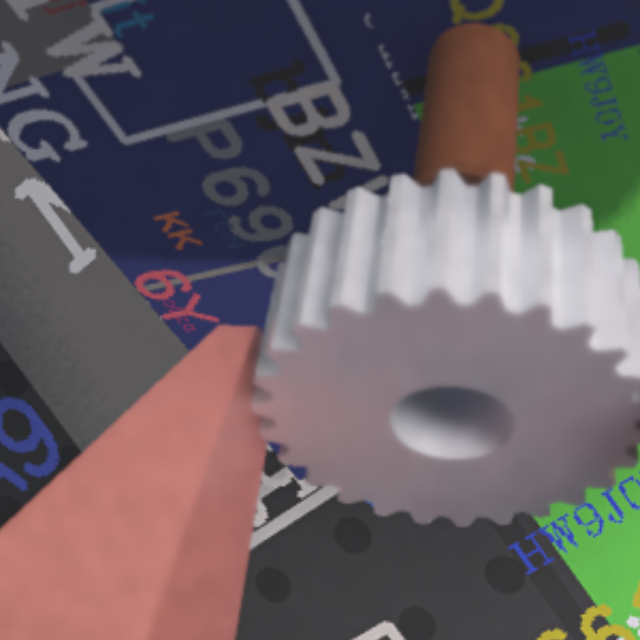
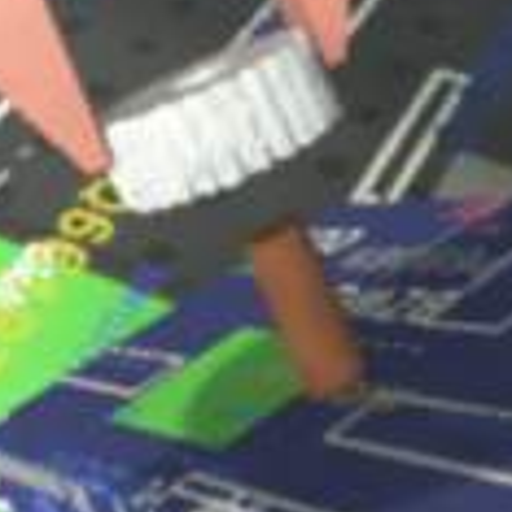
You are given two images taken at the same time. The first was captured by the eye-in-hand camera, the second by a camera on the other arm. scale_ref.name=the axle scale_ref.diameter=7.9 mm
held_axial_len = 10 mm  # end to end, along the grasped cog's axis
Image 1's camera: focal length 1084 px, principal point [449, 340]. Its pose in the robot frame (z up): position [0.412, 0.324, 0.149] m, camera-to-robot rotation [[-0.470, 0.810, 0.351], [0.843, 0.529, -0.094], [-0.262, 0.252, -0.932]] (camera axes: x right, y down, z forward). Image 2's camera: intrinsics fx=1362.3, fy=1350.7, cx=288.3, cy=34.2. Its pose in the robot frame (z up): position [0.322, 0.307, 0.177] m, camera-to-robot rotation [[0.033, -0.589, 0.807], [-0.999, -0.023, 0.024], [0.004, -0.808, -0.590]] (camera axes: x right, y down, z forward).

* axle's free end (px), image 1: [461, 206]
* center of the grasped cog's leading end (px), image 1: [459, 310]
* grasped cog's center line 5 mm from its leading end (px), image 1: [455, 364]
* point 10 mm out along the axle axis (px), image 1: [453, 304]
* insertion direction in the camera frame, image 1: [0.07, -0.76, 0.64]
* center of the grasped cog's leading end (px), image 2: [233, 156]
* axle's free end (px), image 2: [272, 231]
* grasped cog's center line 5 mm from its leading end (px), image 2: [215, 117]
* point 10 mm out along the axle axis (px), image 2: [237, 151]
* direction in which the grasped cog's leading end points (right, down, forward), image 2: [0.40, 0.91, 0.13]
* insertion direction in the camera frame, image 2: [0.39, 0.91, 0.12]
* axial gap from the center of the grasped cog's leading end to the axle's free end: 9.4 mm
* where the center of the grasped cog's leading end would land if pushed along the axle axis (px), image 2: [266, 231]
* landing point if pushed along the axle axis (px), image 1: [466, 219]
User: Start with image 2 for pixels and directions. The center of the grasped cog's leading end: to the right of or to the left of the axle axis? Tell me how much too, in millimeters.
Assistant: 0.6 mm left
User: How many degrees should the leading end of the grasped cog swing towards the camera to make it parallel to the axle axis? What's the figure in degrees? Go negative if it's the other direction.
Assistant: 0
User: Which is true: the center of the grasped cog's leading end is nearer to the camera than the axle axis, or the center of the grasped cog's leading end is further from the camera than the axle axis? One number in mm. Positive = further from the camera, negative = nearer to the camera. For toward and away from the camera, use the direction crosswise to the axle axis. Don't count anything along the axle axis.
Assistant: 1.2
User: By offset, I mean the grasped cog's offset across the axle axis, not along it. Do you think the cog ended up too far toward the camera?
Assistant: No
